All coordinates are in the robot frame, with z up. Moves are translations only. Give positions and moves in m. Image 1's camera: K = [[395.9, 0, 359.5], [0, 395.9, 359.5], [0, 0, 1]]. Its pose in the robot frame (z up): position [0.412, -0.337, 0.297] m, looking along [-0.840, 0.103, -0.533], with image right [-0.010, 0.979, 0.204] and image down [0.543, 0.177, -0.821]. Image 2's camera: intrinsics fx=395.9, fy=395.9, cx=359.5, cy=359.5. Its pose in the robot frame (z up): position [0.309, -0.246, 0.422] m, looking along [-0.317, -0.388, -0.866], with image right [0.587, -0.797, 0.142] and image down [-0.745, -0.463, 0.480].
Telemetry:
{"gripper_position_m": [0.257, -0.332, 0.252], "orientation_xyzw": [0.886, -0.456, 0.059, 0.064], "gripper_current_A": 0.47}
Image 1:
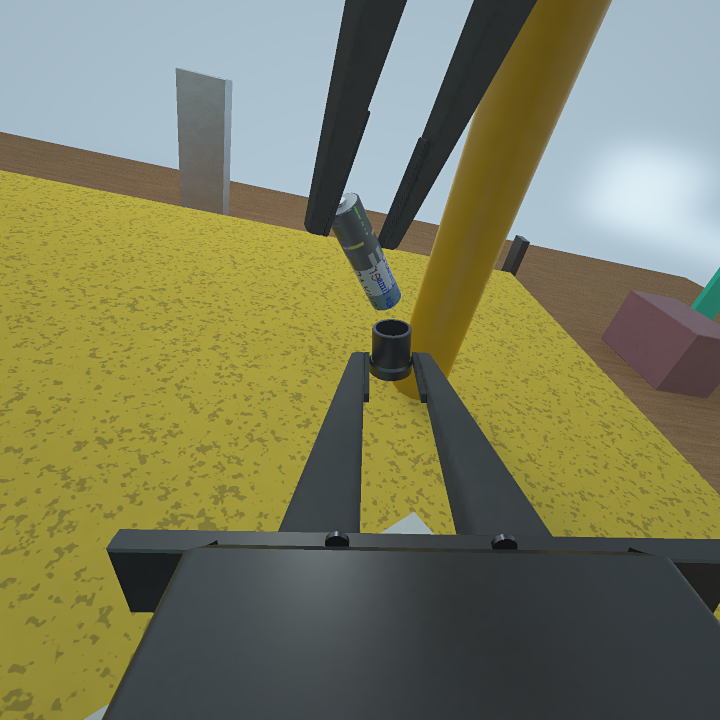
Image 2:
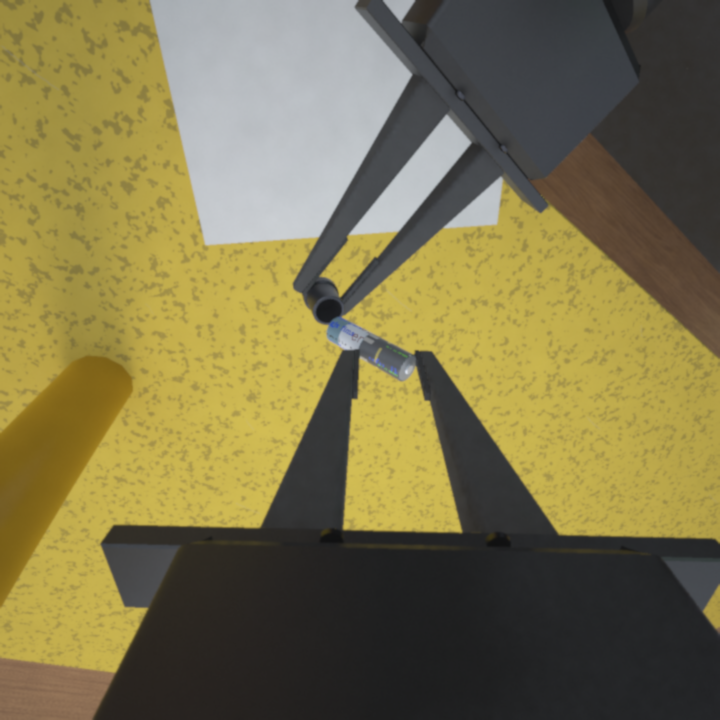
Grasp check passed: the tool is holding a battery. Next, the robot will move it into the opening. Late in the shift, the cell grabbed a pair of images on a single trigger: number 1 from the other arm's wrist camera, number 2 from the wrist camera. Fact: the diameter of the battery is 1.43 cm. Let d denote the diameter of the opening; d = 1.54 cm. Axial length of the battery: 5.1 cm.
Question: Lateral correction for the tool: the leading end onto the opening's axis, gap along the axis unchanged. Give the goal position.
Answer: [0.260, -0.329, 0.253]
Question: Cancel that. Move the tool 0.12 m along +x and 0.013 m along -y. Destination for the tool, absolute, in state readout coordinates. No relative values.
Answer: [0.377, -0.345, 0.252]
